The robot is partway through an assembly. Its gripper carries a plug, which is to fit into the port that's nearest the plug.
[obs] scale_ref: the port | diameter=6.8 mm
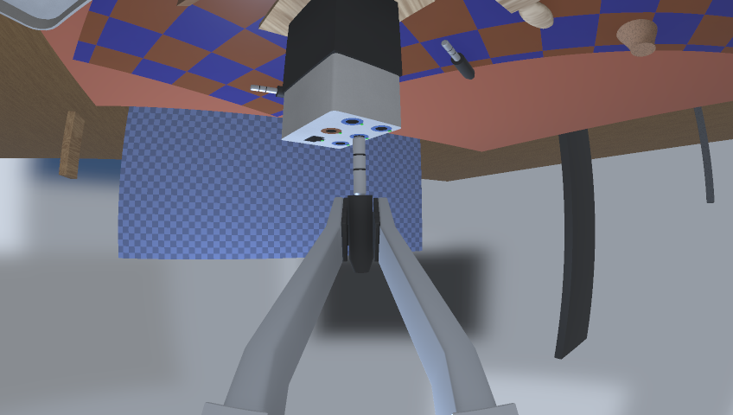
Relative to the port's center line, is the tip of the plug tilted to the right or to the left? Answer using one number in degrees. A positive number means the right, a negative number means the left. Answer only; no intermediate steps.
-1

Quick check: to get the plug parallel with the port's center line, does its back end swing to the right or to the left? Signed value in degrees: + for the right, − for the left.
-1

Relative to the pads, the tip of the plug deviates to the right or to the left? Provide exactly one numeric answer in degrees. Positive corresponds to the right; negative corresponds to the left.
-1

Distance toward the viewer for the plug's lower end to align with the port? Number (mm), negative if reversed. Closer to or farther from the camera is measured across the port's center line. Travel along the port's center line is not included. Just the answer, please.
0

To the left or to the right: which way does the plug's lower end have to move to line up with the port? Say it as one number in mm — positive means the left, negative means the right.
3
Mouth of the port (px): x=352, y=121
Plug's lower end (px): x=358, y=137
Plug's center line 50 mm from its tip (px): x=360, y=235
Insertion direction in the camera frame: [0.00, -1.00, 0.06]
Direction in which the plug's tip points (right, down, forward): [-0.02, -1.00, 0.01]
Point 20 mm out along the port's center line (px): x=352, y=158
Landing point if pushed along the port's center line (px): x=358, y=121
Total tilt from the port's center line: 3°
